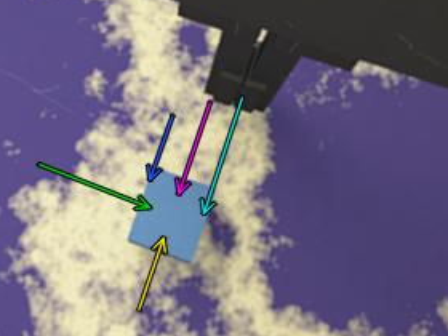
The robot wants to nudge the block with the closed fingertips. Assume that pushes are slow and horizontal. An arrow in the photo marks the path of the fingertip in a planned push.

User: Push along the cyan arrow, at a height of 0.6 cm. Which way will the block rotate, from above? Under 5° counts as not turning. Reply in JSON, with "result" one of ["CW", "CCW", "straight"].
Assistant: {"result": "CW"}

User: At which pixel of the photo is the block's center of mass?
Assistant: [171, 215]

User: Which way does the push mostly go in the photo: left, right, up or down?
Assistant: down
